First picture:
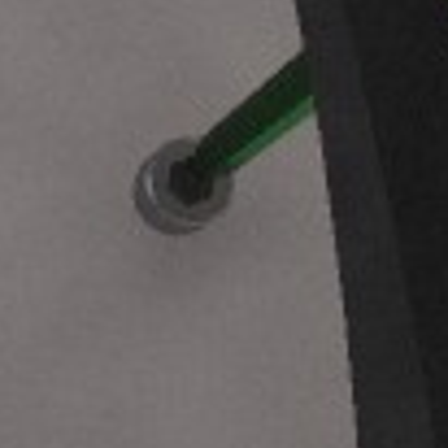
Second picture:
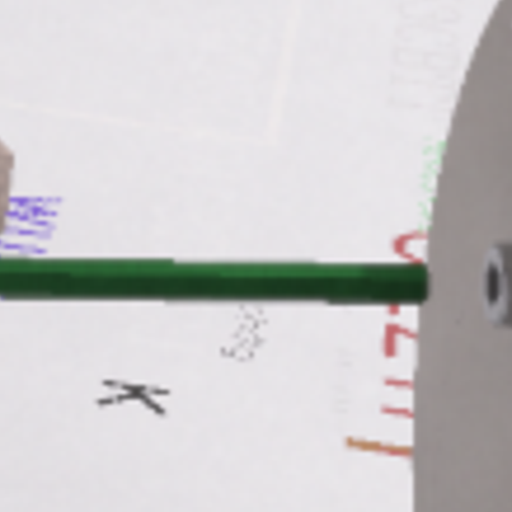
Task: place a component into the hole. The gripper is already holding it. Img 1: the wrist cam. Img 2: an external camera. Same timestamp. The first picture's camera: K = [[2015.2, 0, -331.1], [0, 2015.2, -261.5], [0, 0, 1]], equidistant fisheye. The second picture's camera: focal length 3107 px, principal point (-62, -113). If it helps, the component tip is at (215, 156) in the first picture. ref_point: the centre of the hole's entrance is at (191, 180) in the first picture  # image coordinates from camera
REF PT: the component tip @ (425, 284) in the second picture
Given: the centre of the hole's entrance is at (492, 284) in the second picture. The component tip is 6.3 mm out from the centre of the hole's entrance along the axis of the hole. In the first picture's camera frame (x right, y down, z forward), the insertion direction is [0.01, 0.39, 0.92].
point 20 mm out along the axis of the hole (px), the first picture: (250, 135)
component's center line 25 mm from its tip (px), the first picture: (292, 93)
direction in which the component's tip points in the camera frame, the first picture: [0.02, 0.38, 0.92]
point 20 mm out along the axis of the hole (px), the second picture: (290, 279)
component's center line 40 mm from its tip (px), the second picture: (18, 278)
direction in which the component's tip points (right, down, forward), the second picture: [0.99, 0.03, 0.13]
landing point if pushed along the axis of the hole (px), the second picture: (489, 286)
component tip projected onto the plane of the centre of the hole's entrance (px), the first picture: (197, 170)

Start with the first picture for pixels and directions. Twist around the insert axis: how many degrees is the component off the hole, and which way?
16°, clockwise

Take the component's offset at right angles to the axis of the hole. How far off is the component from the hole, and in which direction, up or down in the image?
0.9 mm up

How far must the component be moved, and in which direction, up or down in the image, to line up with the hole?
0.9 mm down

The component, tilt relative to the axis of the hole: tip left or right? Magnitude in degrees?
right, 1°
